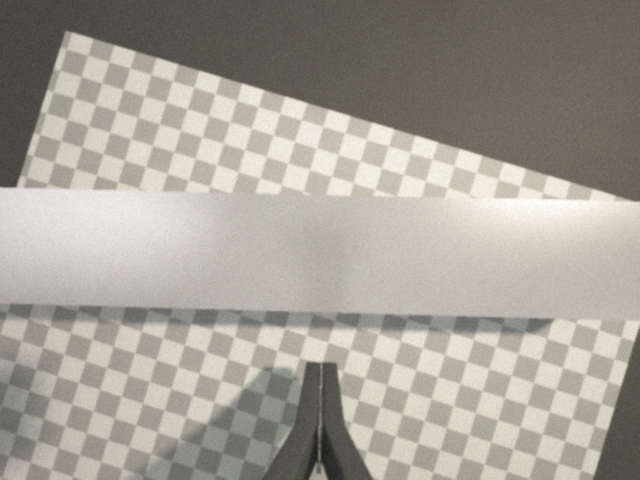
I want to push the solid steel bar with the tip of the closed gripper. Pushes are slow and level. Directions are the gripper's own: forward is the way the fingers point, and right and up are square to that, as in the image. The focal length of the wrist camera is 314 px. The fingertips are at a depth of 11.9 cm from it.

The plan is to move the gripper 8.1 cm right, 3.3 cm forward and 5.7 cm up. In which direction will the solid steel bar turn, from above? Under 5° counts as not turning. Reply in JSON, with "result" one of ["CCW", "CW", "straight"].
{"result": "CCW"}

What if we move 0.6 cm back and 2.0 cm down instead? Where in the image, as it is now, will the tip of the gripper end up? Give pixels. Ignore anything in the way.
(319, 427)

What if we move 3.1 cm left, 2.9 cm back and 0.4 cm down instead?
(216, 472)

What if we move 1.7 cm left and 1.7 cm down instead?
(278, 408)
